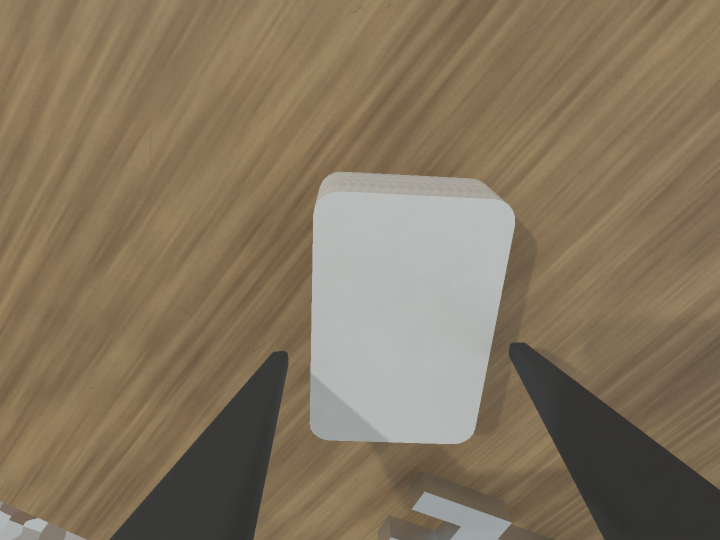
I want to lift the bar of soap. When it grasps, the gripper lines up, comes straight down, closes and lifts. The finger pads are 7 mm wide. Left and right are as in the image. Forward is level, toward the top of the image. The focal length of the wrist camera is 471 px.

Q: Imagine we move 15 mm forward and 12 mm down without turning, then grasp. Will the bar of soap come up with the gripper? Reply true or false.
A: true
